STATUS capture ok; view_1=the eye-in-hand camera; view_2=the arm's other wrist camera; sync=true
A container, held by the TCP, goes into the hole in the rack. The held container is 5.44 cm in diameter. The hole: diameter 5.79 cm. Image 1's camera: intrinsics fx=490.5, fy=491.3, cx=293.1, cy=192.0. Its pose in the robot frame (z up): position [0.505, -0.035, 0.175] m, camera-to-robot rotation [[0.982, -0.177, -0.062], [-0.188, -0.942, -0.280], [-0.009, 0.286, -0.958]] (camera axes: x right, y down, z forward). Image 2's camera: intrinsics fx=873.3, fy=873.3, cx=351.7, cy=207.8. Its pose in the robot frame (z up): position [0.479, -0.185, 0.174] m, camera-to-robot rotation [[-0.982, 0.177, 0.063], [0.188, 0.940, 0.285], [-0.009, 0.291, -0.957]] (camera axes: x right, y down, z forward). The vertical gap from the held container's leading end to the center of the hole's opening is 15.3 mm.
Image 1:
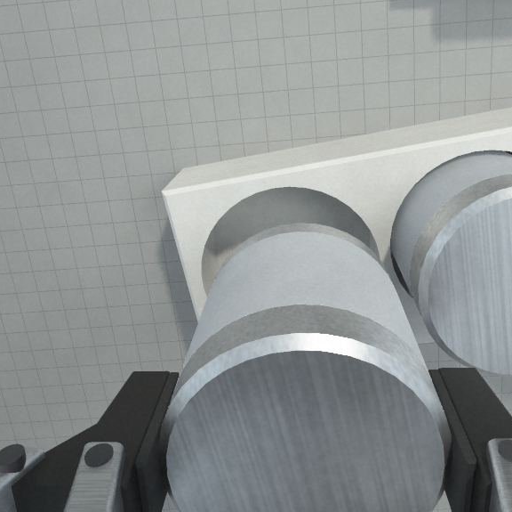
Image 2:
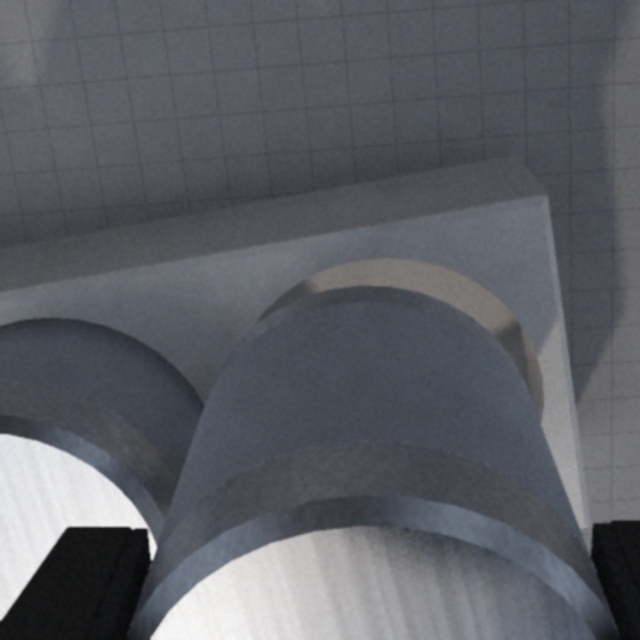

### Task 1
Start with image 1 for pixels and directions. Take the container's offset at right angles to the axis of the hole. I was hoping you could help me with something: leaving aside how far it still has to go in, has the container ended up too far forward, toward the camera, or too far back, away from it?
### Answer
back
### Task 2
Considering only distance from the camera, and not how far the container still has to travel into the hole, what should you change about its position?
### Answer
Move it closer to the camera
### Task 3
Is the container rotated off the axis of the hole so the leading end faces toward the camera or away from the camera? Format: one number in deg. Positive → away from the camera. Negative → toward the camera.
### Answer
0
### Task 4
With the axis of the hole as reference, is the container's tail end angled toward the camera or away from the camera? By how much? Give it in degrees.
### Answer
0°
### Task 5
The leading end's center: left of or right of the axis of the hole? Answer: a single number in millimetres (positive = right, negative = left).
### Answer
3.6
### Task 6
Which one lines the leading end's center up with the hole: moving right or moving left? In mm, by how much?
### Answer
left, 3.6 mm
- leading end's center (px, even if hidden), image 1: (302, 307)
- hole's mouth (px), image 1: (290, 273)
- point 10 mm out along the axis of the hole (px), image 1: (290, 287)
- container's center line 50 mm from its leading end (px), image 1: (304, 437)
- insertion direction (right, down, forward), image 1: [0.01, -0.29, 0.96]
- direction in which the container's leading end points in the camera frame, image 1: [0.01, -0.29, 0.96]
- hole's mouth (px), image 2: (386, 405)
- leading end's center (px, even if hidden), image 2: (368, 432)
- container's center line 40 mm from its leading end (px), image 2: (371, 608)
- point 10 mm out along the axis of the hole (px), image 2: (388, 434)
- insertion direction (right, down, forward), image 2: [0.01, -0.29, 0.96]
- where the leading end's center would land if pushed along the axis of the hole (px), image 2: (367, 388)
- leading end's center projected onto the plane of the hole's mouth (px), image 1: (302, 283)
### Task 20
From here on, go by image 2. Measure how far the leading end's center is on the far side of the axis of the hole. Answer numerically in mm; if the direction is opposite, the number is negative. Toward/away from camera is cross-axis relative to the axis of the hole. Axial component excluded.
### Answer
-3.7
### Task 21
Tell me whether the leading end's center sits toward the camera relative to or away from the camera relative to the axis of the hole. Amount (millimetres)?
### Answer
toward, 3.7 mm
